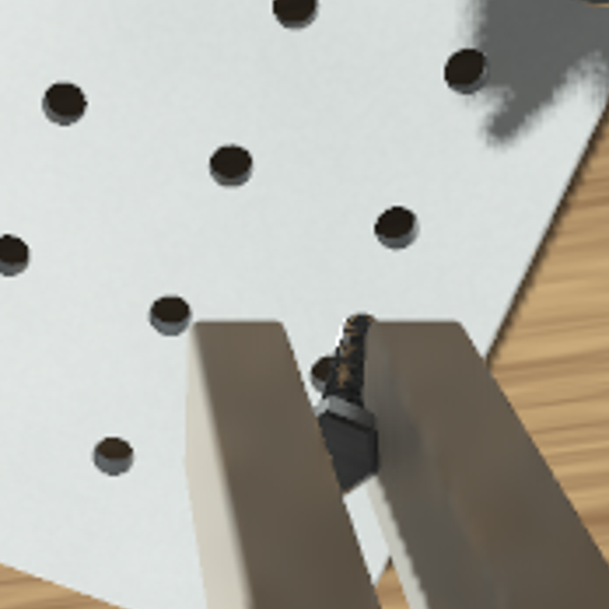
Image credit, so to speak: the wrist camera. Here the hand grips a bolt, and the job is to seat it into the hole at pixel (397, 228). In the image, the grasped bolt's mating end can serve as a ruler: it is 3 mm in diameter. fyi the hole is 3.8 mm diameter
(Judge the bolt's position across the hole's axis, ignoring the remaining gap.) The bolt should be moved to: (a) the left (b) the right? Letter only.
b
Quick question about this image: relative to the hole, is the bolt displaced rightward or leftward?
It's displaced leftward.
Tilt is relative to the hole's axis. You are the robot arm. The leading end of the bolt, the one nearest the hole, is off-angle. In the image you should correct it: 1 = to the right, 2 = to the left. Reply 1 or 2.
2
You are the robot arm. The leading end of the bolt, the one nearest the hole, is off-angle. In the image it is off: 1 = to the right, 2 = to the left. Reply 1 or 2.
1
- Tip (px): (362, 332)
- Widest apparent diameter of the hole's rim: 46 px
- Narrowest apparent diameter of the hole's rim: 43 px
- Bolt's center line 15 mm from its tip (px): (346, 398)
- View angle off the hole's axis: 17°
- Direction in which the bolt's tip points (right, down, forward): [0.23, -0.26, 0.94]
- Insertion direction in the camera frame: [0.09, -0.32, 0.94]
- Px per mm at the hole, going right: 12.1
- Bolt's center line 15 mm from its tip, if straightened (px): (380, 411)
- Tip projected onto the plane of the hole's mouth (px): (337, 228)
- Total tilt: 9°
